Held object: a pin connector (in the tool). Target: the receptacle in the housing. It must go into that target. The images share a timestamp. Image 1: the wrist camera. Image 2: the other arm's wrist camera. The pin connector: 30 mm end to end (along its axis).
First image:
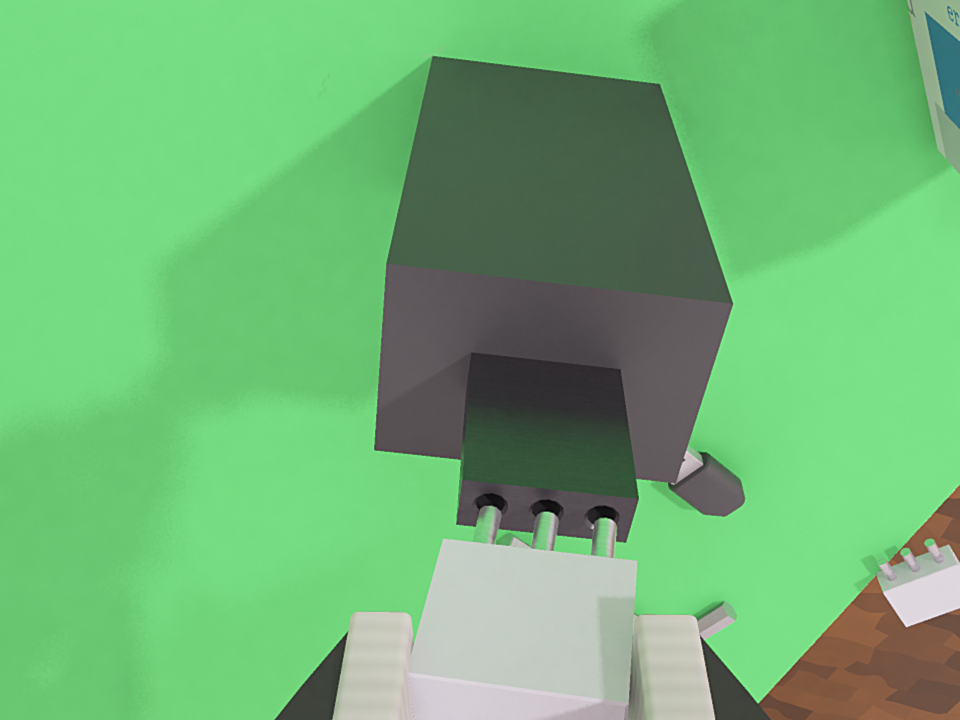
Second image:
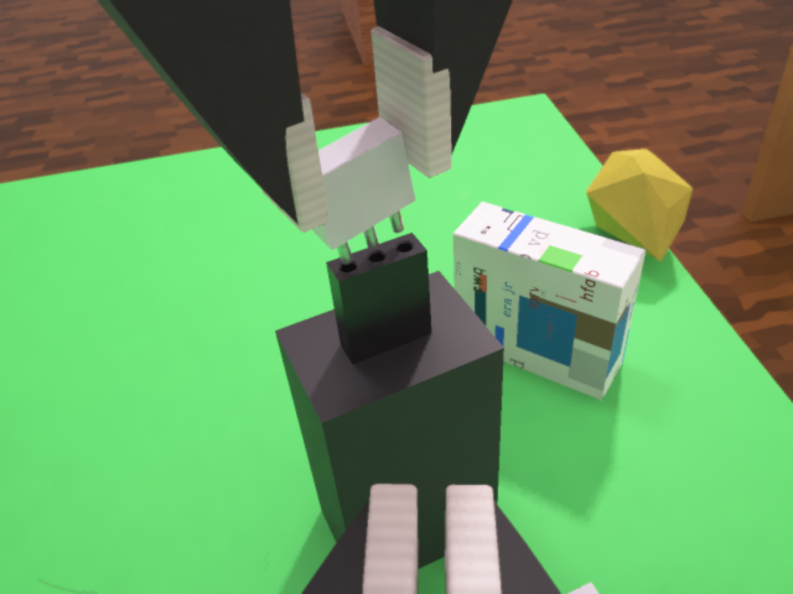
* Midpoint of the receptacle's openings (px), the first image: (546, 512)
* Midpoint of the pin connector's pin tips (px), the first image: (547, 520)
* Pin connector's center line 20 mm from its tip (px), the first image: (527, 638)
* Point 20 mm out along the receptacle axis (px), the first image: (549, 625)
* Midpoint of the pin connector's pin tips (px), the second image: (372, 244)
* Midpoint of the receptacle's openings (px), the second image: (376, 256)
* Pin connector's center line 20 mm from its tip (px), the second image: (355, 183)
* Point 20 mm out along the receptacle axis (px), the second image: (369, 191)
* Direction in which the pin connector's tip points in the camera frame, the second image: [0.18, 0.66, 0.73]
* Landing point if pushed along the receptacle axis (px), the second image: (373, 253)
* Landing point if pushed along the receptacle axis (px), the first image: (546, 504)
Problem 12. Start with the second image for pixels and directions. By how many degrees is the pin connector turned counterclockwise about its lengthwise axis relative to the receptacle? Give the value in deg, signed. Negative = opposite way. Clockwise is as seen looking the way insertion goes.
8
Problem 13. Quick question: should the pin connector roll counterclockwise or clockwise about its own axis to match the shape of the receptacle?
Clockwise
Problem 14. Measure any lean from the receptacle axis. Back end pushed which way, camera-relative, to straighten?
Away from the camera.
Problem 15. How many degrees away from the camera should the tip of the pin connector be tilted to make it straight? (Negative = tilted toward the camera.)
-5°
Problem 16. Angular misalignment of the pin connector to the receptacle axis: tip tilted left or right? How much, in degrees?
Right, 7°
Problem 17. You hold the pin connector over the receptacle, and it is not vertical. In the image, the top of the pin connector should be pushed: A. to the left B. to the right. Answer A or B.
B
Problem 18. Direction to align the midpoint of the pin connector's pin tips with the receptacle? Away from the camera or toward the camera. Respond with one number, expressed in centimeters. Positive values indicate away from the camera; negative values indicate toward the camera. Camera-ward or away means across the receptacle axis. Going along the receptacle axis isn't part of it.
-0.13
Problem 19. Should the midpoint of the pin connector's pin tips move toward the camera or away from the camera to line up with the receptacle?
Toward
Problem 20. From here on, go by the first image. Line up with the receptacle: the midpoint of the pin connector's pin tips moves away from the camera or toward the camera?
Away
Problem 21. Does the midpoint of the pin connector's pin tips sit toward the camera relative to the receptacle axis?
Yes
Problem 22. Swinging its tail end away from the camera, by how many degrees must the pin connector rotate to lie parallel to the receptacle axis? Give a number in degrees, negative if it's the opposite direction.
-1
